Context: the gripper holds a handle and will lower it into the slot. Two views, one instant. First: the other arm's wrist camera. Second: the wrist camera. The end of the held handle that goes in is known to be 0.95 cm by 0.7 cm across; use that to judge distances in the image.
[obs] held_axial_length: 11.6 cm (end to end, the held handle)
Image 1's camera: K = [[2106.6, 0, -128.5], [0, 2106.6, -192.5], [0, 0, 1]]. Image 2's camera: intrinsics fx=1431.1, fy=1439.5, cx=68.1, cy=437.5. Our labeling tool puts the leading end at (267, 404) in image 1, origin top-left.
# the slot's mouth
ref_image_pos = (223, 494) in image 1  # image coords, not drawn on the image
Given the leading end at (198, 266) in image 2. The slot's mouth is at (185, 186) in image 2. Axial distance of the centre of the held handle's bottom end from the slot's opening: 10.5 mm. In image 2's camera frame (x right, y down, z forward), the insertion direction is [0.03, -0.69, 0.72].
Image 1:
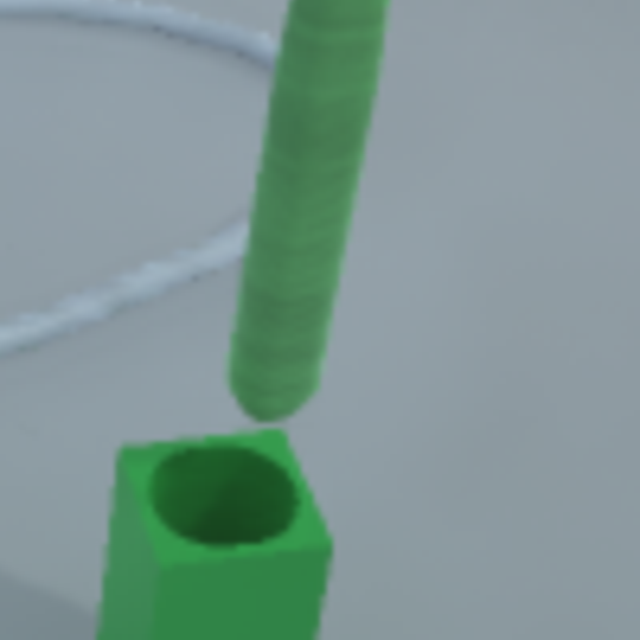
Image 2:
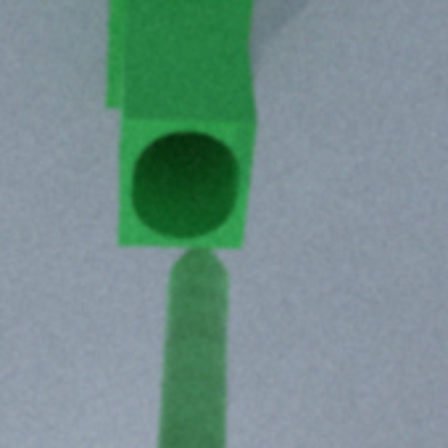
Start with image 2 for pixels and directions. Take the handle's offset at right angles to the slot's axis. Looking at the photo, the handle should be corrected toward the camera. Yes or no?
Yes
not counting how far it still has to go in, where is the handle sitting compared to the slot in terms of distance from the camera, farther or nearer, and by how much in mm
farther, 4.2 mm
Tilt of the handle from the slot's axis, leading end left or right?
Right
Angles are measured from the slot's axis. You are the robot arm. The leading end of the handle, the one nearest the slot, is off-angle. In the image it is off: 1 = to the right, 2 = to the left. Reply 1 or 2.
1
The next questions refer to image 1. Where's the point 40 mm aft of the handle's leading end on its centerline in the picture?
(320, 106)
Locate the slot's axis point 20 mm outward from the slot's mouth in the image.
(244, 351)
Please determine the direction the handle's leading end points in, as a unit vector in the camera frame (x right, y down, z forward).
[-0.02, 0.83, 0.55]
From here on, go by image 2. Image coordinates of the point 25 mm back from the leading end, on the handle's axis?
(192, 408)
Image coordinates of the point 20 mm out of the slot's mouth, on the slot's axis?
(189, 288)
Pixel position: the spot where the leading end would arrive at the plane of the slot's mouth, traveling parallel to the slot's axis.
(196, 214)
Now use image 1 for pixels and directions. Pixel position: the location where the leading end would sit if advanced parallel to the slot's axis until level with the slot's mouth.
(256, 477)
